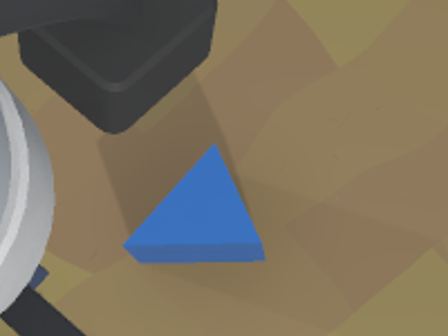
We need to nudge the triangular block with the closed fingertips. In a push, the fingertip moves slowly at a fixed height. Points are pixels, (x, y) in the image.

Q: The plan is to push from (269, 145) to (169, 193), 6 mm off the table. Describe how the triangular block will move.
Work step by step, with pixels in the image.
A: In the image, it goes mostly left.
The center of mass is at (204, 221). Projected to the push's height, it's at (208, 228).
The push's line passes above the center of mass.
Pushing left, above the center of mass, turns it counterclockwise.
Answer: It slides, and turns counterclockwise by about 55° (seen from above).
